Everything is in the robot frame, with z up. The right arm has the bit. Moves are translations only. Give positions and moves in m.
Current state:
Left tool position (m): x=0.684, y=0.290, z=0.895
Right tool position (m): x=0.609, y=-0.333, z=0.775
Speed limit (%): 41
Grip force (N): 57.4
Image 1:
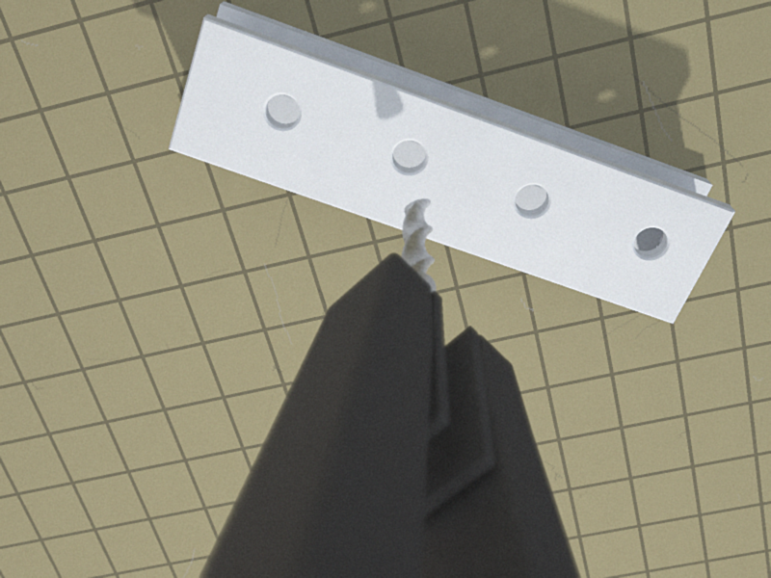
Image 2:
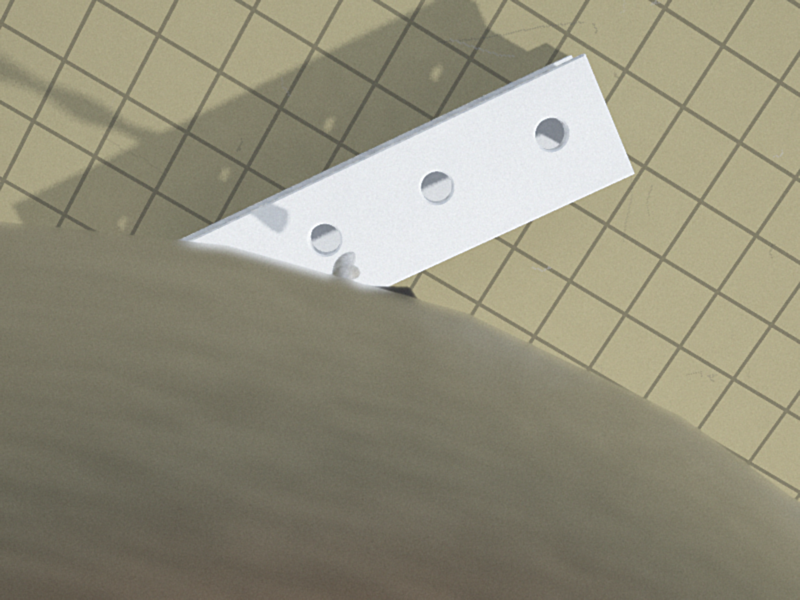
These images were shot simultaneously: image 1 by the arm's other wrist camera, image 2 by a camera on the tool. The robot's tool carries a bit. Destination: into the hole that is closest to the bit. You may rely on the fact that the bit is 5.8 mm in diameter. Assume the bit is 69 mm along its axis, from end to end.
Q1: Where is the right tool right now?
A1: x=0.609, y=-0.333, z=0.775
